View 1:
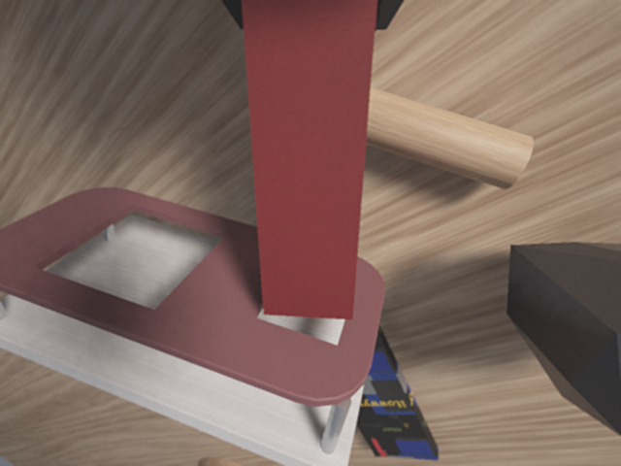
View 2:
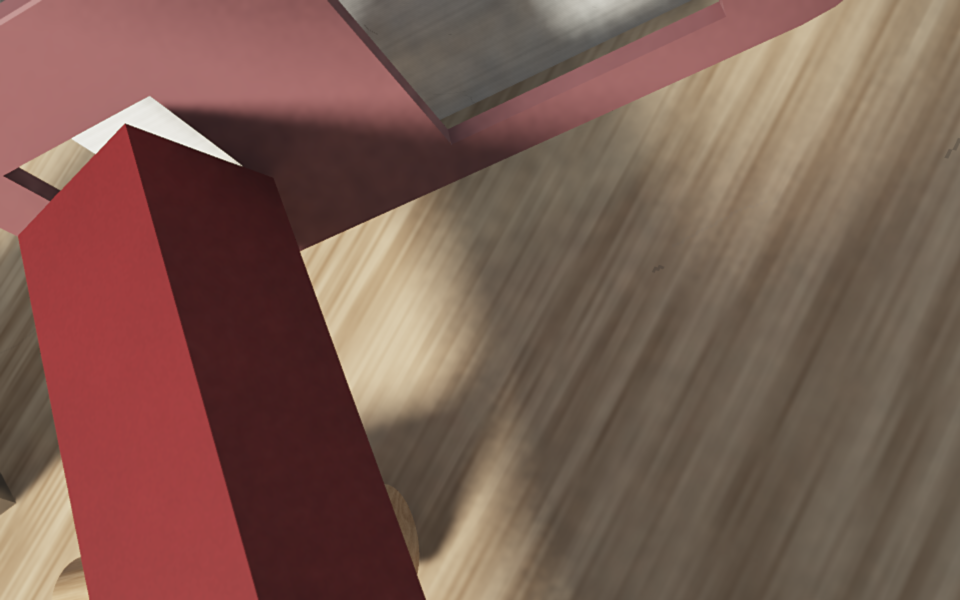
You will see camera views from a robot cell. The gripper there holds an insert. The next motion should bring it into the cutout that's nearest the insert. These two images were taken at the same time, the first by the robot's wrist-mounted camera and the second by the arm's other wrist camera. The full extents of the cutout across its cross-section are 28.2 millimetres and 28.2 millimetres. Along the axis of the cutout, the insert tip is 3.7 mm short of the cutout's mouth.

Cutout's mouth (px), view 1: (308, 301)
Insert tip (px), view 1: (311, 290)
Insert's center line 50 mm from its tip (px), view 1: (312, 146)
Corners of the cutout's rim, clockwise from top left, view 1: (284, 265), (354, 287), (337, 344), (253, 316)
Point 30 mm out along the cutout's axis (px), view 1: (319, 230)
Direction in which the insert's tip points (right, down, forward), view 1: [-0.01, 0.89, 0.45]
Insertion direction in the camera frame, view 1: [-0.13, 0.82, 0.56]
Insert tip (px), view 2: (151, 205)
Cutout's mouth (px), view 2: (144, 182)
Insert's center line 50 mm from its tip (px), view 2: (232, 494)
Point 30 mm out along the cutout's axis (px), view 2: (151, 349)
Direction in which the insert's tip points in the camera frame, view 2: [-0.38, -0.83, 0.41]
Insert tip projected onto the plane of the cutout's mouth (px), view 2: (150, 187)
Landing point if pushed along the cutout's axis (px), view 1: (309, 298)

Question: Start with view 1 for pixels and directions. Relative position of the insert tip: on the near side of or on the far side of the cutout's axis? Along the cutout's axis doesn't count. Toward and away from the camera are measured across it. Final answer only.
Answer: Far side

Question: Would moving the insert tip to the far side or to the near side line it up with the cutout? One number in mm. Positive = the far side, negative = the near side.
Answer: -1

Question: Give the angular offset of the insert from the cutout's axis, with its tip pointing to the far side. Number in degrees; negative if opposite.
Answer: -7

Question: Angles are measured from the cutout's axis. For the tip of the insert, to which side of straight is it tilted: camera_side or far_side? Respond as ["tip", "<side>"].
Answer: ["tip", "camera_side"]

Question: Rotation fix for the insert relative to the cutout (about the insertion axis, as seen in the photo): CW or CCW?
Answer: CW

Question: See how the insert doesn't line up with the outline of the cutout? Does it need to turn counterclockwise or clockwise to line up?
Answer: clockwise

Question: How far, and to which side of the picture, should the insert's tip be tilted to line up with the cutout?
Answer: 8° to the left

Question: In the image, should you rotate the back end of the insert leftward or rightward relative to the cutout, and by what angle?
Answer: Rightward, 8°
